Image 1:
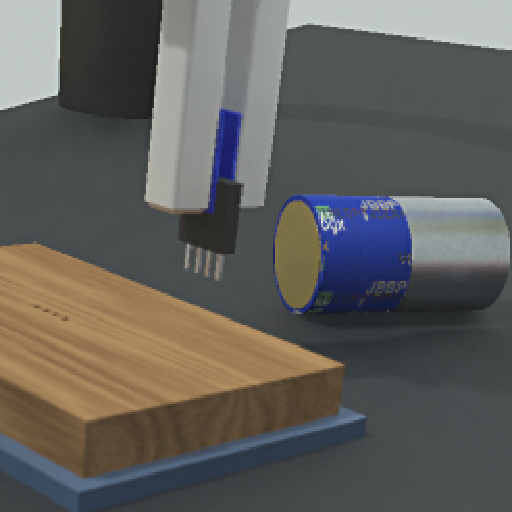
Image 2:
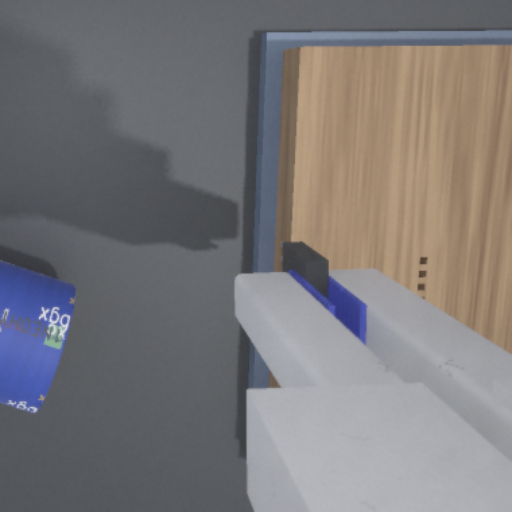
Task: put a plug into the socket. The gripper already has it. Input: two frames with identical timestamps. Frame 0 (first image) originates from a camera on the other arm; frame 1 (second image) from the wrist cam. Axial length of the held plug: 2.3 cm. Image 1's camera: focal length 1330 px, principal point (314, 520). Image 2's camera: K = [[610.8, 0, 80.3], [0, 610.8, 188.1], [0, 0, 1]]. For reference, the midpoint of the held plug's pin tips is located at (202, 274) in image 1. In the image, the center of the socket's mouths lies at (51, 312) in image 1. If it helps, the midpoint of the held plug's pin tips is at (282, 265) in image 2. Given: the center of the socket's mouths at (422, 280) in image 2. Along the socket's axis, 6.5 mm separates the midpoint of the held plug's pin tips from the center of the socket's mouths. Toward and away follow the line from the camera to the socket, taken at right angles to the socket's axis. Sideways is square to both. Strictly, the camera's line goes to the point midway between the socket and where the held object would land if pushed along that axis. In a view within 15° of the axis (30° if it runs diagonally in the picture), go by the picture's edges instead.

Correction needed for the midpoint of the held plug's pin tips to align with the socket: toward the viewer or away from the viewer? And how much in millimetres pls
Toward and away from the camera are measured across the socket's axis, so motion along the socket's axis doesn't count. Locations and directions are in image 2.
36.3 mm away
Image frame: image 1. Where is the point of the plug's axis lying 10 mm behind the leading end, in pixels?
(207, 232)
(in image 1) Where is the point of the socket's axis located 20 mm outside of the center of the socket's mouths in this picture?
(53, 223)
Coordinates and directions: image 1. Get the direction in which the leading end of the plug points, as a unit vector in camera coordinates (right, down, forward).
[-0.15, 0.91, 0.38]
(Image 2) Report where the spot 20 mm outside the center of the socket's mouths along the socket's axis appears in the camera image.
(474, 308)
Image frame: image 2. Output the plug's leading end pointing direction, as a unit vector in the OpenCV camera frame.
[0.02, -0.16, 0.99]
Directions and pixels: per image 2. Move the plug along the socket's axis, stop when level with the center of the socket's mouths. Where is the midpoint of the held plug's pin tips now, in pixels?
(273, 257)
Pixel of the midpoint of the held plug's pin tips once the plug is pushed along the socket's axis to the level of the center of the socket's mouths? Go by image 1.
(200, 300)
